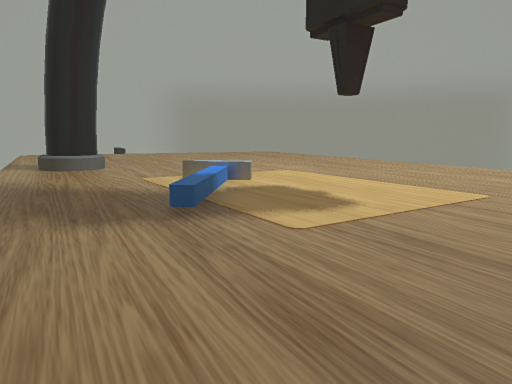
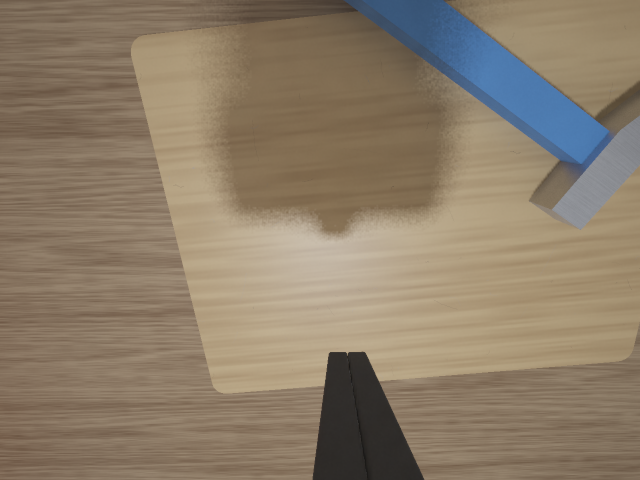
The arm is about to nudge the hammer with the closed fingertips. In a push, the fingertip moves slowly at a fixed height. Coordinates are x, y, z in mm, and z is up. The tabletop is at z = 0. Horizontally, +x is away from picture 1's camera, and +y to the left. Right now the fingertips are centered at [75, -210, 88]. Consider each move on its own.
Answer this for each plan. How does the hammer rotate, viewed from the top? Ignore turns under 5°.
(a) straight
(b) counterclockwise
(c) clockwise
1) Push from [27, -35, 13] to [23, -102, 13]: b
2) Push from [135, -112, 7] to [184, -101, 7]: b
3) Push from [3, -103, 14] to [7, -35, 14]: c
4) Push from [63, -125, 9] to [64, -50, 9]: c
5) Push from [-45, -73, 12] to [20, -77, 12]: a
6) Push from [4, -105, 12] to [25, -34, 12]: c
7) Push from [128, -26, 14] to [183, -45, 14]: c
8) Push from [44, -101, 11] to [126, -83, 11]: c
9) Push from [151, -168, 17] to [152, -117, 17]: a
